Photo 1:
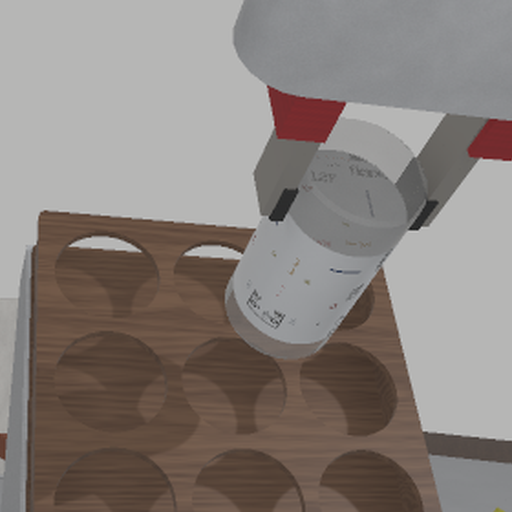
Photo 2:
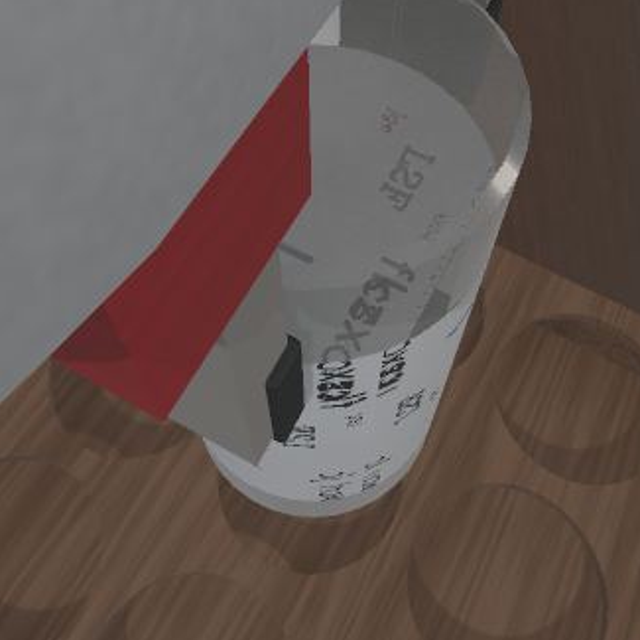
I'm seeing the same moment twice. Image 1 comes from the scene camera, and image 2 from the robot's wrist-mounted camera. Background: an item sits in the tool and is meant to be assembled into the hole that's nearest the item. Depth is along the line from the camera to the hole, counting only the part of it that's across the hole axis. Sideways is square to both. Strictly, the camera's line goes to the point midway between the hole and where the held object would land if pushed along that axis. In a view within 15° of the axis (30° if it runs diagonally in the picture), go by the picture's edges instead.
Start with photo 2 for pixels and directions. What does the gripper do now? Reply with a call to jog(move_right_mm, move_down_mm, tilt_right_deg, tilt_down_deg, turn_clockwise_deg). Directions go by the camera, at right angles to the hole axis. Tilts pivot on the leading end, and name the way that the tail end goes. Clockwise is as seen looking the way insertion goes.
jog(0.0, -0.7, 2, 1, 0)
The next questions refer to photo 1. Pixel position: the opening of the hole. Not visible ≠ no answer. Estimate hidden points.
(235, 384)
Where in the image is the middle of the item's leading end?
(278, 310)
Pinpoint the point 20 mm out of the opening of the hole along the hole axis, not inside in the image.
(244, 367)
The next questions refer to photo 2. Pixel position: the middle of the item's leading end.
(314, 394)
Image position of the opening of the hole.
(310, 470)
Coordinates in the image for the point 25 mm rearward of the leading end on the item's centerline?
(313, 356)
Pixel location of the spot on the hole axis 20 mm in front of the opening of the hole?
(311, 454)
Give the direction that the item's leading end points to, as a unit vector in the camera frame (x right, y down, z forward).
[-0.01, 0.57, 0.82]
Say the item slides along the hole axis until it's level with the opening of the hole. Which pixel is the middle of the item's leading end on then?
(310, 472)
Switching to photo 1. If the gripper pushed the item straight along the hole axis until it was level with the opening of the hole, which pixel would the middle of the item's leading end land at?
(236, 383)
